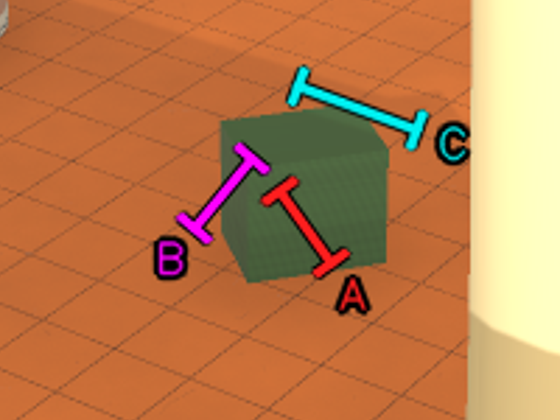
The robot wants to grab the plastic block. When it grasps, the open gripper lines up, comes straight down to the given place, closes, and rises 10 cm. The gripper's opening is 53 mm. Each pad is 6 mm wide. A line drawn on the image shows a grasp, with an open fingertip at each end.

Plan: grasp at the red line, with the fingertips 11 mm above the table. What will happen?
It's held firmly, and lifts cleanly.
